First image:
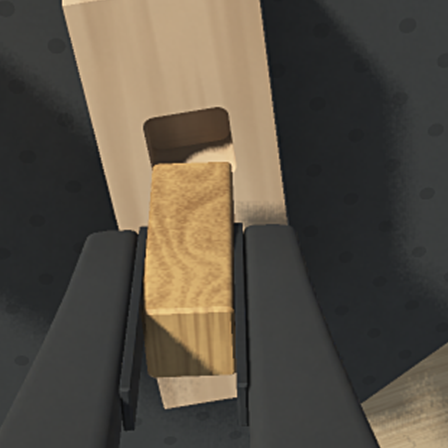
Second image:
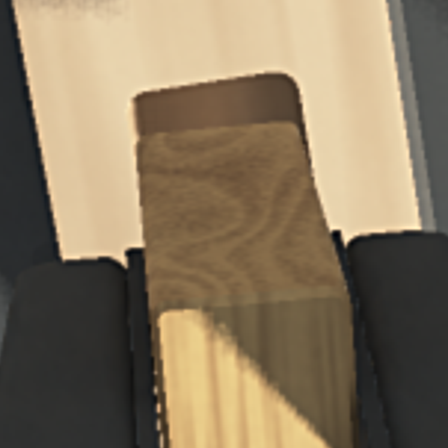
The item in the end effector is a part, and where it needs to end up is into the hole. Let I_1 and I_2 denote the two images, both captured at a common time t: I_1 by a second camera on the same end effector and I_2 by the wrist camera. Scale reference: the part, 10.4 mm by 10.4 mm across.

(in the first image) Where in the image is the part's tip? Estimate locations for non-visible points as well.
(194, 194)
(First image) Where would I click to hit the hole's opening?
(190, 147)
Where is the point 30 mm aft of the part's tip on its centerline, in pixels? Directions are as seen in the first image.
(190, 344)
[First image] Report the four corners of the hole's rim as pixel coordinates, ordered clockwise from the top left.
(141, 119), (227, 105), (237, 173), (155, 187)
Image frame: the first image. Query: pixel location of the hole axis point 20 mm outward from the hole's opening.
(203, 241)
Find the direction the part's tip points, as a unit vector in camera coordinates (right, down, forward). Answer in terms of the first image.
[-0.01, -0.63, 0.78]
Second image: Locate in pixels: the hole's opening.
(223, 165)
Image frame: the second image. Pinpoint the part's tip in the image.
(222, 203)
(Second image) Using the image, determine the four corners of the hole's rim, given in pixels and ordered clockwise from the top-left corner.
(122, 94), (296, 68), (323, 235), (152, 261)
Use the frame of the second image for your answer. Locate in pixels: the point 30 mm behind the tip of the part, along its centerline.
(256, 387)
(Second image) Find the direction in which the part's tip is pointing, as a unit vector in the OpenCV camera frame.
[-0.03, -0.32, 0.95]
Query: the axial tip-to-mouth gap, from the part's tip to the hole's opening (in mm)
10.3 mm
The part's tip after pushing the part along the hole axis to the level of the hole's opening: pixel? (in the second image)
(228, 164)
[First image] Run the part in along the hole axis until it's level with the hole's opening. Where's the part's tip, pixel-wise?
(188, 147)
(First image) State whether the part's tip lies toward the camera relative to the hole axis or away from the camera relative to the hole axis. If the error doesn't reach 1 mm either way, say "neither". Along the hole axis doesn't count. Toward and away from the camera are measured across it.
neither
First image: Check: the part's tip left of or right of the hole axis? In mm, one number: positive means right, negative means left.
-0.3
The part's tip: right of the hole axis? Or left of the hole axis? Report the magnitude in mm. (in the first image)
Left, 0.3 mm
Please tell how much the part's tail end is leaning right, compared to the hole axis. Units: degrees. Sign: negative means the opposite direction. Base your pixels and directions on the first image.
-5
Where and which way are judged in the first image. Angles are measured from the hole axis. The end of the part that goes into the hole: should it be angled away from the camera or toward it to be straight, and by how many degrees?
Toward the camera, 5°
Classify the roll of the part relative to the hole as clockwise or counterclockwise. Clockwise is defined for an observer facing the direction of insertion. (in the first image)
Clockwise
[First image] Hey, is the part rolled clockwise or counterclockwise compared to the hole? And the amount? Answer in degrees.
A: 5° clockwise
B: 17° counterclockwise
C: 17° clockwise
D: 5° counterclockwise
A
